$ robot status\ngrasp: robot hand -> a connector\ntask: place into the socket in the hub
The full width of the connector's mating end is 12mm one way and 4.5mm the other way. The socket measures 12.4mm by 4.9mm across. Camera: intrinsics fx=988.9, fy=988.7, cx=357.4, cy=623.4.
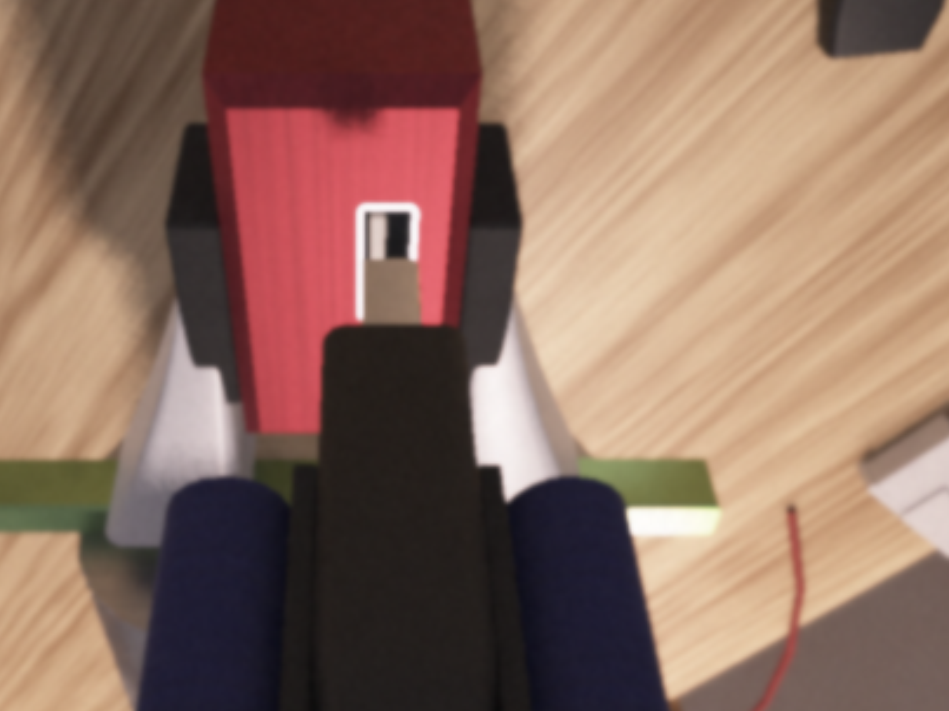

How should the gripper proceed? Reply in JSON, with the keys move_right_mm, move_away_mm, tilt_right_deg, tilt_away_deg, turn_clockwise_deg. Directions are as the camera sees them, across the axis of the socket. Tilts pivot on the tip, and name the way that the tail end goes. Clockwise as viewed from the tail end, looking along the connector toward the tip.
{"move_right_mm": 0.0, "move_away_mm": 7.3, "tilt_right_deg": 0, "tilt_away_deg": 0, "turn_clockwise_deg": 0}
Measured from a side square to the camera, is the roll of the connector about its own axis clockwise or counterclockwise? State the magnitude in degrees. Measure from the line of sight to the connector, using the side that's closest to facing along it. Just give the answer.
3° clockwise
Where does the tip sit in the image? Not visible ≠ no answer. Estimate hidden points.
(388, 321)
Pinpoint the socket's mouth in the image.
(386, 265)
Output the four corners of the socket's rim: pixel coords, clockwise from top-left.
(362, 208), (413, 208), (407, 317), (361, 317)
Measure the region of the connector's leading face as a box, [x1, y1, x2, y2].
[360, 257, 418, 377]
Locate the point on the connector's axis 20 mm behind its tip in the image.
(393, 498)
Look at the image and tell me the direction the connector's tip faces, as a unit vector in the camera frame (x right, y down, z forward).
[0.00, -0.81, 0.58]
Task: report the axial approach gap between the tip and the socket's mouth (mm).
18.5
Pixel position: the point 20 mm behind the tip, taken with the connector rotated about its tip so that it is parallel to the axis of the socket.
(393, 497)
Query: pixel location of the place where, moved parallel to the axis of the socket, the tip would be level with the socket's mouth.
(384, 197)
